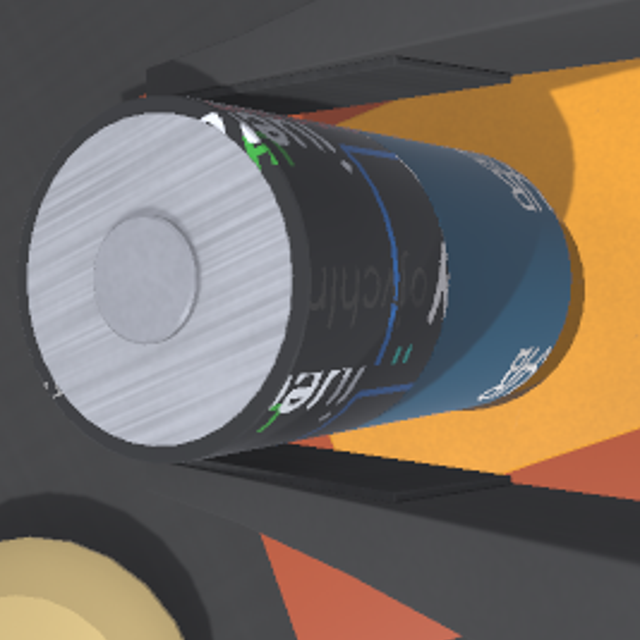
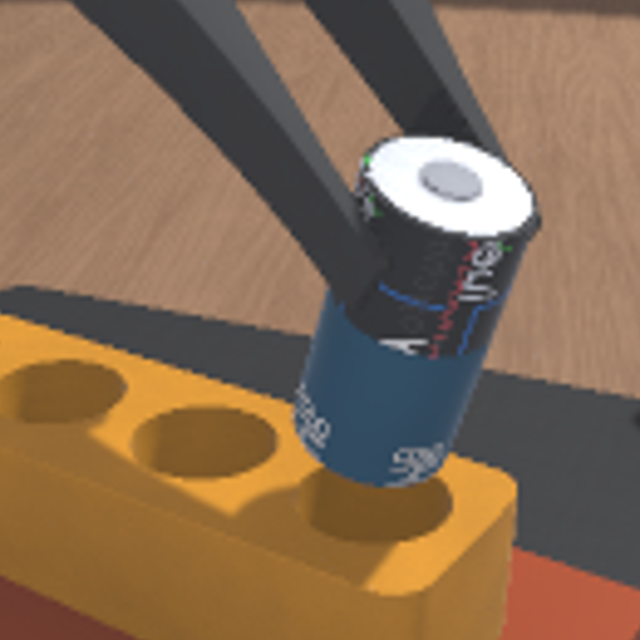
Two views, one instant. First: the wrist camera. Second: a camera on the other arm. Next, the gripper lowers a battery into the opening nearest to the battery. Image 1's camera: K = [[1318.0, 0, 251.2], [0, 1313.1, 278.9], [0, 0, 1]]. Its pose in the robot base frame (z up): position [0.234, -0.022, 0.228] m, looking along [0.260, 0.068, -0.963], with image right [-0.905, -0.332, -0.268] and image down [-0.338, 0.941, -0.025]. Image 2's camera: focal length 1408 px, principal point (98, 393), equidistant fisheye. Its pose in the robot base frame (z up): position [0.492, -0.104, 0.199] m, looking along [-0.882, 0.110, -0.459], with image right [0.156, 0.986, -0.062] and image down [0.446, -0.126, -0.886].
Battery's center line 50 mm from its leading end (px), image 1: (221, 279)
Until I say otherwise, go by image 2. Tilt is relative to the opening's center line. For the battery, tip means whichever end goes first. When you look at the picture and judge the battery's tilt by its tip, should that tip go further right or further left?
The tip should go further right.
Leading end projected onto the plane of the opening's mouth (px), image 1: (462, 282)
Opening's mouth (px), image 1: (460, 289)
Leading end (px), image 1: (447, 279)
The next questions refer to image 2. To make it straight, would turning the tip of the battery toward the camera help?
Yes
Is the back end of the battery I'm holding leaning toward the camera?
Yes.
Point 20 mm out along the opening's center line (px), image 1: (441, 287)
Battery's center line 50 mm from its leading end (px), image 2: (435, 232)
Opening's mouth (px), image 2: (373, 499)
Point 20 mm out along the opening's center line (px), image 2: (376, 415)
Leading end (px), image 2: (371, 429)
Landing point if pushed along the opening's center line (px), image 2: (368, 500)
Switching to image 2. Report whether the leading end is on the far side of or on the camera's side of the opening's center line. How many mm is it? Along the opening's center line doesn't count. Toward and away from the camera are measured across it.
Camera's side, 0.4 mm
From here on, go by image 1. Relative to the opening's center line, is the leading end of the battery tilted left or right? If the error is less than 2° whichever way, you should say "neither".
Right
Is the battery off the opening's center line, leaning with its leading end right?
Yes
